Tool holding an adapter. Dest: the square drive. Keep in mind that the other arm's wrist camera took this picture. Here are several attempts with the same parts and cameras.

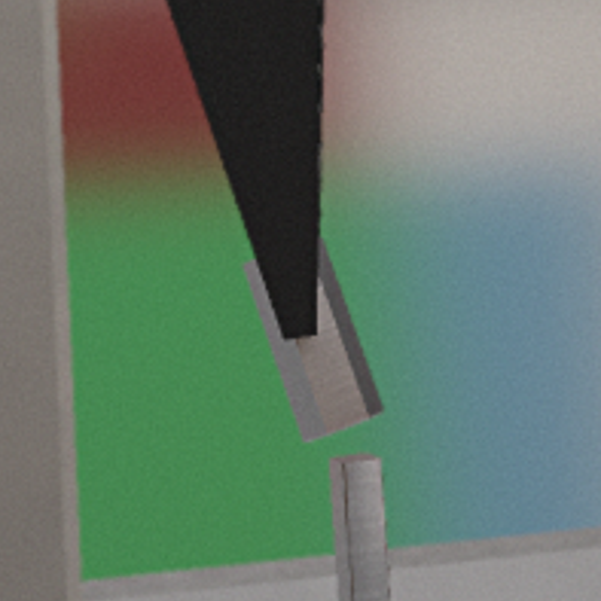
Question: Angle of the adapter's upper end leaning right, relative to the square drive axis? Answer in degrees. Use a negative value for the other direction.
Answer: -16

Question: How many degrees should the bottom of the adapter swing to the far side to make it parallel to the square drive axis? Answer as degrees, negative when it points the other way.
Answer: 7

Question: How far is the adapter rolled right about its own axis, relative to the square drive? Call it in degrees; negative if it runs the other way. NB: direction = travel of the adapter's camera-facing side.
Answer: -12

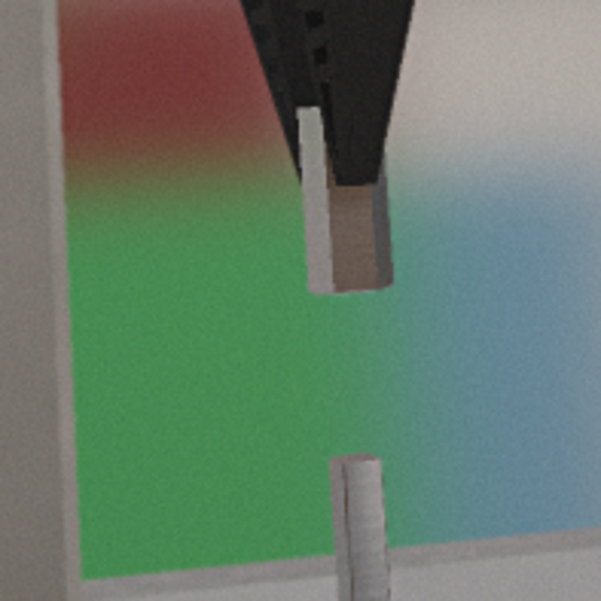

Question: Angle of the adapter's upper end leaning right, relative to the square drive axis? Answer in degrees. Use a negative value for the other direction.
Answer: 0

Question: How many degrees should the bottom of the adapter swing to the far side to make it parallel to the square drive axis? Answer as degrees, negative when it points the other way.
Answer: 0

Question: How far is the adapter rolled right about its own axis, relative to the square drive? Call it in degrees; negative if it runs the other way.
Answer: -14

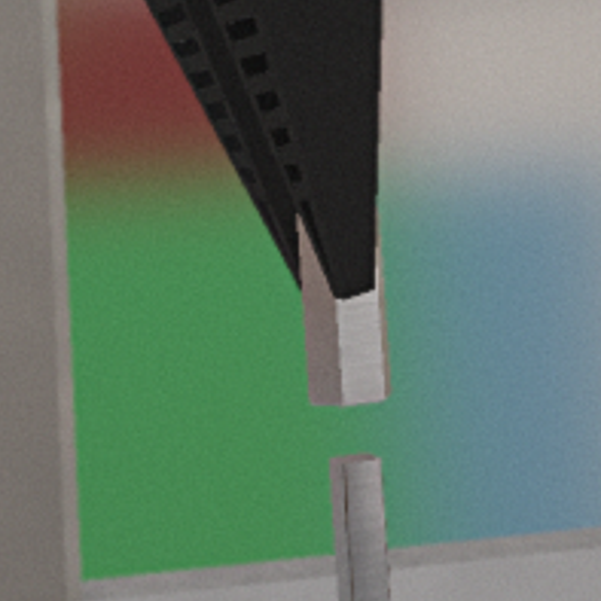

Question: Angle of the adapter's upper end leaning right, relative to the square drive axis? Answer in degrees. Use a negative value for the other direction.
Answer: 0

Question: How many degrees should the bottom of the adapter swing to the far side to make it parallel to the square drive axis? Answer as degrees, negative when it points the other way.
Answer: 0

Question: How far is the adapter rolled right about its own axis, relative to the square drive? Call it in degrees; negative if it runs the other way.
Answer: 0

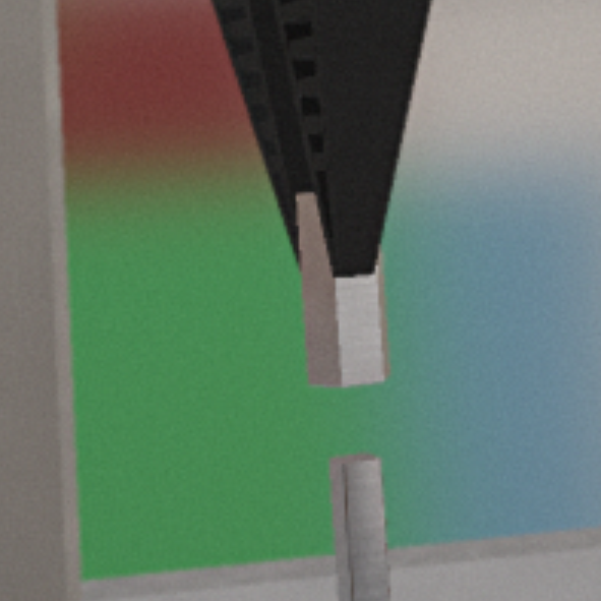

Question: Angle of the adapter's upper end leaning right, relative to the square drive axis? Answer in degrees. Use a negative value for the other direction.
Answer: 0

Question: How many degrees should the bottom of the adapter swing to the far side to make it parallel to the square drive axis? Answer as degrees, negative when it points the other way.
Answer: 0

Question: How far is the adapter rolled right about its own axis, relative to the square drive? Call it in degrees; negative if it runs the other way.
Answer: 0

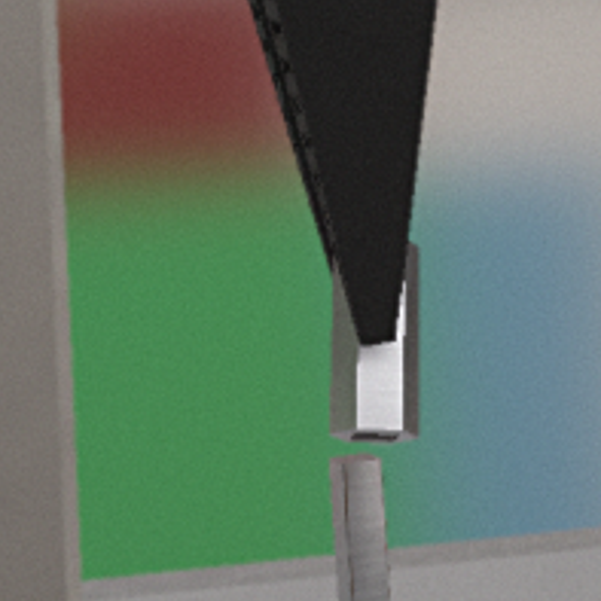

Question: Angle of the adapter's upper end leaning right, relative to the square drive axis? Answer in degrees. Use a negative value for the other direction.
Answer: 5

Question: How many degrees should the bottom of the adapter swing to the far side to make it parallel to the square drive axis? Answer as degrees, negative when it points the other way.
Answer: 19

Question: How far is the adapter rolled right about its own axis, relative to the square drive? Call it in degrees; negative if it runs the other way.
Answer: -13

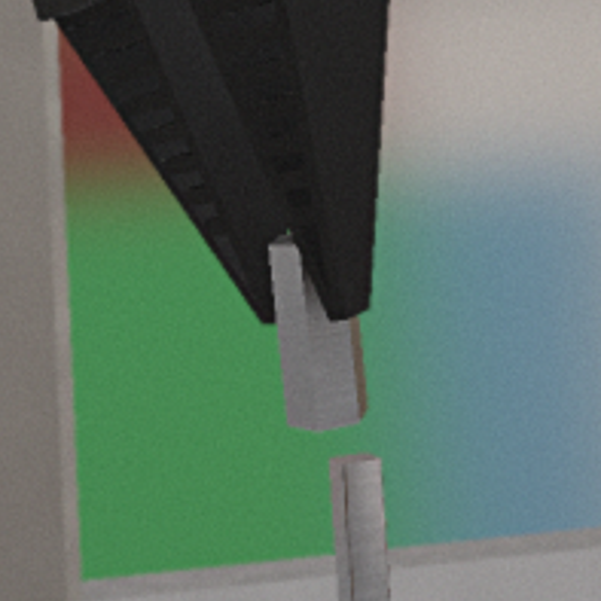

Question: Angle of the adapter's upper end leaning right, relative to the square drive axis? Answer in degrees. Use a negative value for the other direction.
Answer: -2

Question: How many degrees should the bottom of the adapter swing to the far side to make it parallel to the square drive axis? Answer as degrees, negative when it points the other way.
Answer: -8

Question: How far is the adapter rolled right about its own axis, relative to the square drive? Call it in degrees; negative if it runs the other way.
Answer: -4

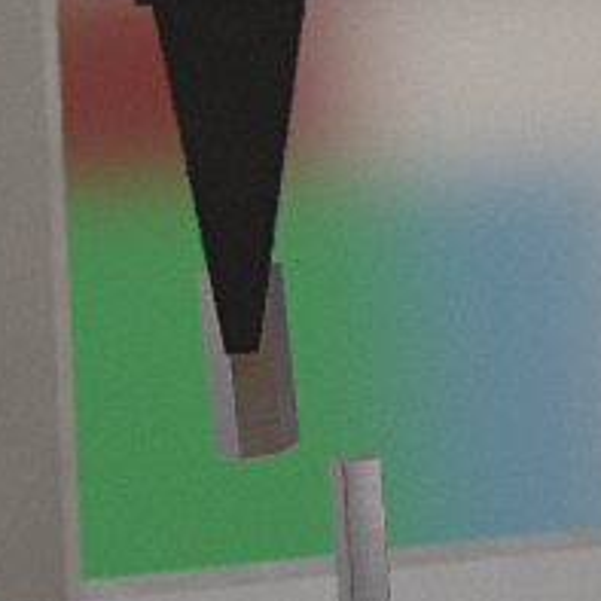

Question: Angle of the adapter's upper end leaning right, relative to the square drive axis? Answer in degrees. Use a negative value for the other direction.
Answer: -3

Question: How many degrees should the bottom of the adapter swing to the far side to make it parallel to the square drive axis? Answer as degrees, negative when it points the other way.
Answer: -3

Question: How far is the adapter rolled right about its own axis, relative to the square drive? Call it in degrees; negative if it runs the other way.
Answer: -11

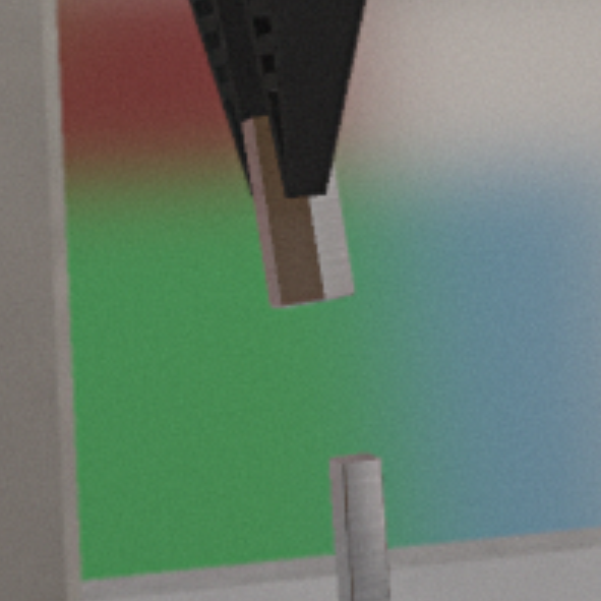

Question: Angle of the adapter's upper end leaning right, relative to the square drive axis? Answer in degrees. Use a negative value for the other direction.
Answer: -6

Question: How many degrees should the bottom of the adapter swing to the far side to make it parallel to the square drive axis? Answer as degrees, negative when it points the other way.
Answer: 3

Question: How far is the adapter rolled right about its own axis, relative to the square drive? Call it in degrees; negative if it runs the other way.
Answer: 28
